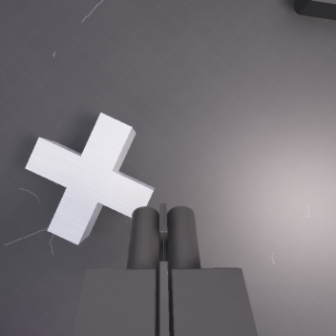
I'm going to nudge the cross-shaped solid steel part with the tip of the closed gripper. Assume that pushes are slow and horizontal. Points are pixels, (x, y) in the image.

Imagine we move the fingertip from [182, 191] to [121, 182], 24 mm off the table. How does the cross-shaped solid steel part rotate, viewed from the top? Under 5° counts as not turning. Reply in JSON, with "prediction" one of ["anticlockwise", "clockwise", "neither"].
{"prediction": "neither"}
